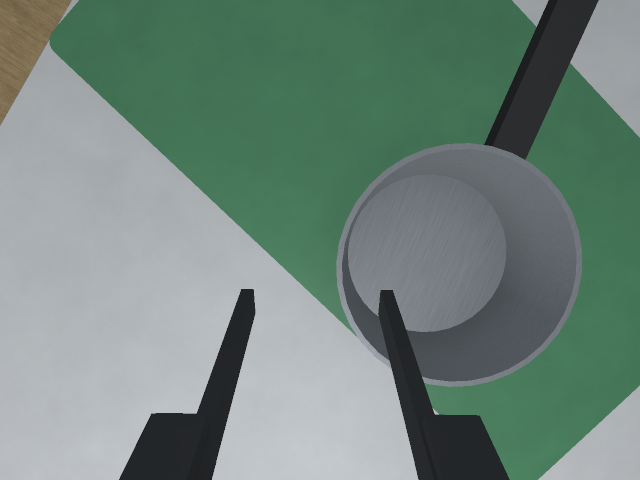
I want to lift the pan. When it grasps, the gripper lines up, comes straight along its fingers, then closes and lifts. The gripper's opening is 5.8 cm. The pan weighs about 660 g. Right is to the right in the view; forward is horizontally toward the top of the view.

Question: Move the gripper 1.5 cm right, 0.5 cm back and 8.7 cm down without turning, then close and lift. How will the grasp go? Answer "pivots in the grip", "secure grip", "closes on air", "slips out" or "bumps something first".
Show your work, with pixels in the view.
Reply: Open fingertips: [298, 275] and [379, 275]
Their height above the table: 3.1 cm
Way in: clear.
The fingers overlap it by 4.1 cm from their tips.
Width at the pads: 0.8 cm
Once gripped, the pads press on it about 20° from head-on.
Weight: about 660 g
Center of mass: [439, 251]
That's more twist than the pads can resist.
Answer: pivots in the grip

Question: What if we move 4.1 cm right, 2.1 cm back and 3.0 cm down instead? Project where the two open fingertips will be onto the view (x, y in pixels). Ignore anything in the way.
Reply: [338, 322] and [442, 323]

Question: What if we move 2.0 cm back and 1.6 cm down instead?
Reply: [261, 330] and [373, 331]
